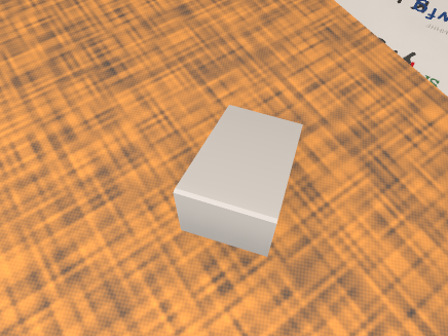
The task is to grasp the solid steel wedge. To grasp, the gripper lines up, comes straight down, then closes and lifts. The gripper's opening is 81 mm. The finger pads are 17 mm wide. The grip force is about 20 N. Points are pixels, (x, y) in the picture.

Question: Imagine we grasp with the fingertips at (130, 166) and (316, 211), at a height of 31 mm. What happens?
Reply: It's held firmly, and lifts cleanly.
